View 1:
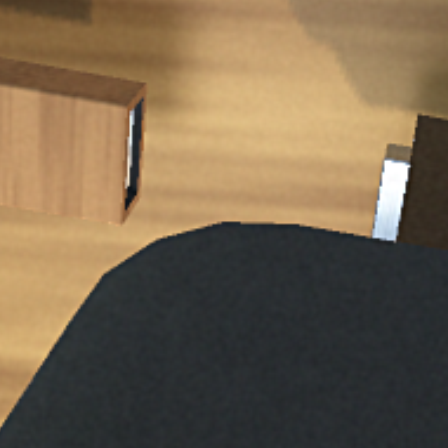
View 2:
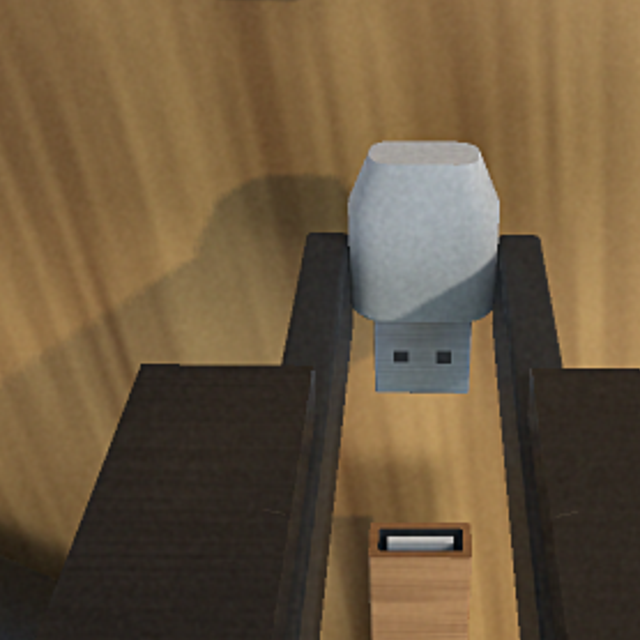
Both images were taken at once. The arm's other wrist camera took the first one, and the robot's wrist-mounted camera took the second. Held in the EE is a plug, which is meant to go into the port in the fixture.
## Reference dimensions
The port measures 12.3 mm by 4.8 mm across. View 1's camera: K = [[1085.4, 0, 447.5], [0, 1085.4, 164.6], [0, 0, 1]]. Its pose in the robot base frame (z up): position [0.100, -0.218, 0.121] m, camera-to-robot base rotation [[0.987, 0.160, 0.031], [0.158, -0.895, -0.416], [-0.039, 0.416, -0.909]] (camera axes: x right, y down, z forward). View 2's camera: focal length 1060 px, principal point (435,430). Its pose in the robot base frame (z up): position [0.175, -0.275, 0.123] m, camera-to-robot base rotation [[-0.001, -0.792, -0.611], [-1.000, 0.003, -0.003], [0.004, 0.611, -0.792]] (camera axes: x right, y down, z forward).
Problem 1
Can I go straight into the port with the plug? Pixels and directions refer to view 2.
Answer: Yes. It's lined up and straight, so slide it straight in.
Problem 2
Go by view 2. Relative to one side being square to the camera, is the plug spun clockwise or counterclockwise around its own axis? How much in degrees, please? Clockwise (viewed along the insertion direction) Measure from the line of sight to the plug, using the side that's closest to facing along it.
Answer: 0°
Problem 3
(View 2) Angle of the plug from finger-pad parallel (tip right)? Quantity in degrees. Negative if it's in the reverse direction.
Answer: 0
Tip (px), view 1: (377,197)
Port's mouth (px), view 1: (134,154)
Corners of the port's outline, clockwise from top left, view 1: (143,96), (137,193), (124,212), (130,112)
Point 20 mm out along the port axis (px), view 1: (310,185)
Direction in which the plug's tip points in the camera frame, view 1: [-0.98, -0.17, -0.04]
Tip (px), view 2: (422,384)
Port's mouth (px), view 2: (420,539)
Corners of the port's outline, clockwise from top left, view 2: (378,527), (462,528), (463,551), (377,550)
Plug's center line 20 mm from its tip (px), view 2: (423,245)
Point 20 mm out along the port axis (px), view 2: (421,430)
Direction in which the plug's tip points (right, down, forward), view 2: [-0.02, 0.79, 0.61]
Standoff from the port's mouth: 27.7 mm
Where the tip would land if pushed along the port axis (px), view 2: (420,539)
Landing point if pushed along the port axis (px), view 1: (133,154)
